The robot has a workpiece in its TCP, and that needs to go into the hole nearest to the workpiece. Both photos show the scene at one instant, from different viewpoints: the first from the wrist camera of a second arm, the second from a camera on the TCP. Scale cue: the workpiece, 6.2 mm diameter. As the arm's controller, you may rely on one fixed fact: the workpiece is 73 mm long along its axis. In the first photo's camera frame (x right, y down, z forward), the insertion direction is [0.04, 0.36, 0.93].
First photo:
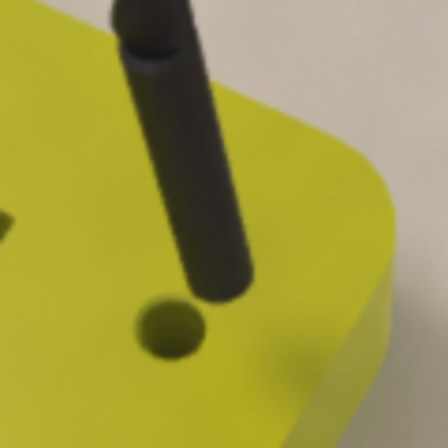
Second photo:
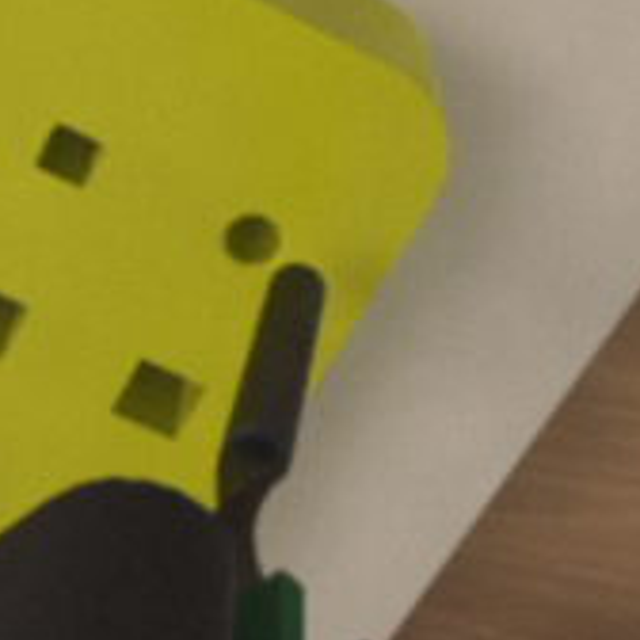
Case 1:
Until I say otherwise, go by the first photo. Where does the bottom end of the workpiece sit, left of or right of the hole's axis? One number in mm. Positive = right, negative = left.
5.1

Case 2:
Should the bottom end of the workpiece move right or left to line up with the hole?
Left

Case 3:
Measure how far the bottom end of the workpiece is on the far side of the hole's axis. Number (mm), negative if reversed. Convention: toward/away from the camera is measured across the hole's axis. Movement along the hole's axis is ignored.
-0.7

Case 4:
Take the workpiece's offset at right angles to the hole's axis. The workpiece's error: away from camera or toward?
Toward the camera.

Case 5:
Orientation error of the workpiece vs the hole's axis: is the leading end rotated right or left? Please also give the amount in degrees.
5° right

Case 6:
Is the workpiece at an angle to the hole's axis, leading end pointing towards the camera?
Yes

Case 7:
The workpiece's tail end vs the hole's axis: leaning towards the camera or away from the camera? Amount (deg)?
6° away

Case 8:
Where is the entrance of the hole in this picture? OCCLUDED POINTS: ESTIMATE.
(172, 327)

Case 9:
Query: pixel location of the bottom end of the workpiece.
(221, 278)

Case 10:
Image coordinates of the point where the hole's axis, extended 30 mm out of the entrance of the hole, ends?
(143, 156)

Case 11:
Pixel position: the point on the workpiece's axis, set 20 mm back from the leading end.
(184, 141)

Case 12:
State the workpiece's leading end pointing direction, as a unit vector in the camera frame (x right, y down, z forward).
[0.14, 0.44, 0.89]

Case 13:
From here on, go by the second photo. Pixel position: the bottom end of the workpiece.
(297, 287)

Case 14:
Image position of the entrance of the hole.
(252, 242)

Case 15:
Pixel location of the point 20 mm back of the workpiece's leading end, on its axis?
(273, 383)

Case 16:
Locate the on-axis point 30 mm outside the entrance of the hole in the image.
(239, 405)

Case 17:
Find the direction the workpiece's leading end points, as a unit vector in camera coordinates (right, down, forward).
[0.11, -0.26, 0.96]

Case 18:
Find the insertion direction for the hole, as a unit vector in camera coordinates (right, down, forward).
[0.01, -0.35, 0.94]

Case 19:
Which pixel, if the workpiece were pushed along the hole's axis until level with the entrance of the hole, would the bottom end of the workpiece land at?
(298, 242)

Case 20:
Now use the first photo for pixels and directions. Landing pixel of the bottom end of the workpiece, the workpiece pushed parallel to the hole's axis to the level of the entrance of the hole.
(226, 326)

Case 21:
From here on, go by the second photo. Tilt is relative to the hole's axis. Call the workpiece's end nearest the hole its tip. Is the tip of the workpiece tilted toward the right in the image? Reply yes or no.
yes

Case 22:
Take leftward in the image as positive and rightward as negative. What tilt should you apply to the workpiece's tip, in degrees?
6°

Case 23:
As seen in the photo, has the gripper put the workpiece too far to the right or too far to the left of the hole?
It has put it too far to the right.

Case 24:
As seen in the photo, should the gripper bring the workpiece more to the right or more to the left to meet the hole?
It should bring it more to the left.
